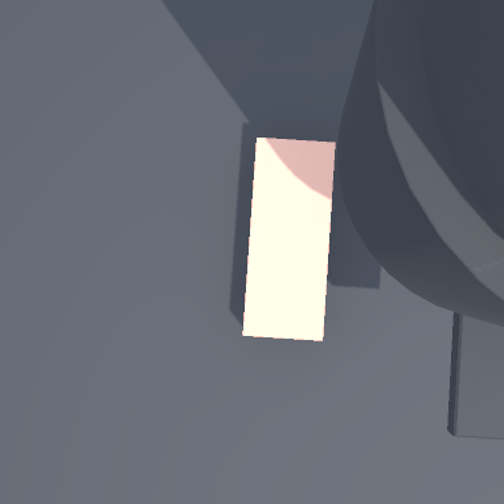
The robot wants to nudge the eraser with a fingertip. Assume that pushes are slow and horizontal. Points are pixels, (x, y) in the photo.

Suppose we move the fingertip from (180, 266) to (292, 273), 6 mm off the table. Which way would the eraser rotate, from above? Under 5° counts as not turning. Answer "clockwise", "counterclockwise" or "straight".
counterclockwise
